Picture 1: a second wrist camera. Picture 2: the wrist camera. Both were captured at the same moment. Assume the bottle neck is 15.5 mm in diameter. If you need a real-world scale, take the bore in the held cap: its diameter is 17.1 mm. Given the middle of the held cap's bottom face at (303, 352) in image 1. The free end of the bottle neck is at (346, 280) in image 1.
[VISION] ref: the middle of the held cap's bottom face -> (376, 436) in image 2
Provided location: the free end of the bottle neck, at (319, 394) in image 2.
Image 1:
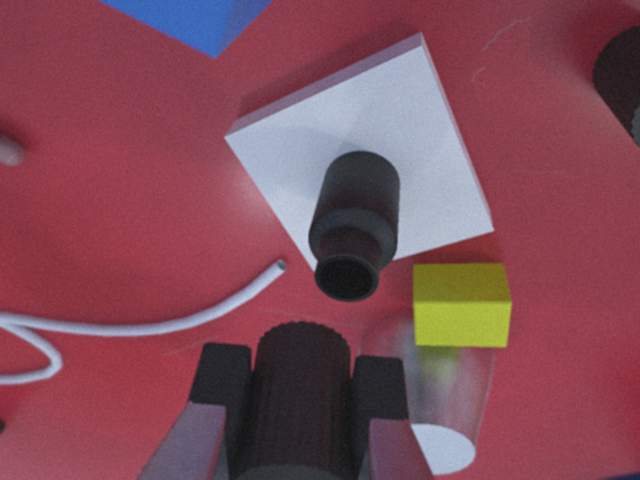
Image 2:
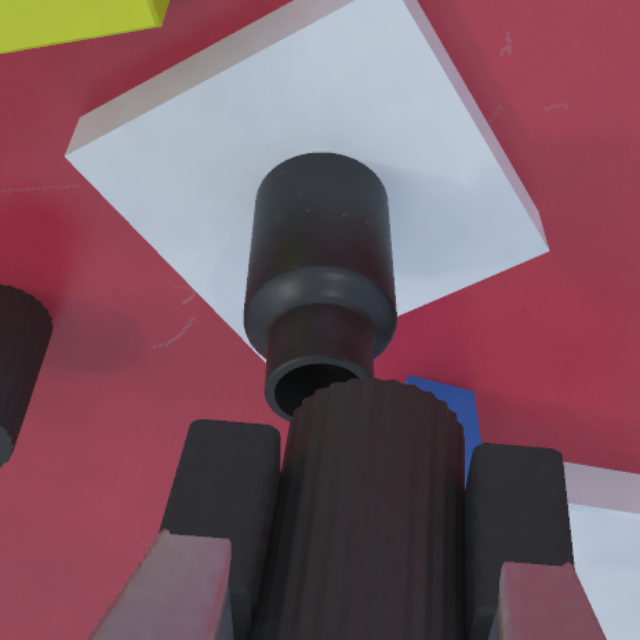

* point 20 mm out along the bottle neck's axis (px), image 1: (335, 346)
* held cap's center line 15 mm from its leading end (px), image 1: (298, 412)
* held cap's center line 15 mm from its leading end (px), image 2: (366, 548)
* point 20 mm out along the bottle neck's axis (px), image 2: (318, 520)
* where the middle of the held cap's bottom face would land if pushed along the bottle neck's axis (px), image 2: (372, 345)
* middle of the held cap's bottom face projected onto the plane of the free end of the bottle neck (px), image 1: (314, 304)

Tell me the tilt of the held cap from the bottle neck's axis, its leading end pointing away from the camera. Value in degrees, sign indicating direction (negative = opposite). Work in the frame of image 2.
0

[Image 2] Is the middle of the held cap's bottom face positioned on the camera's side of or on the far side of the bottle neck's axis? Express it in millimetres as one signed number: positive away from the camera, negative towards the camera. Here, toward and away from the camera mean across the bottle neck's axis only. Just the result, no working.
-9.6

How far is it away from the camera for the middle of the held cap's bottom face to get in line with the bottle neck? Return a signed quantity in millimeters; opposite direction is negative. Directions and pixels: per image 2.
9.6

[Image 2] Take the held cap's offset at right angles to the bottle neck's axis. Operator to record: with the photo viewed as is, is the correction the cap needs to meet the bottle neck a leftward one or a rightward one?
Leftward

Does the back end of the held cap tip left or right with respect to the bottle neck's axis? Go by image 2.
left
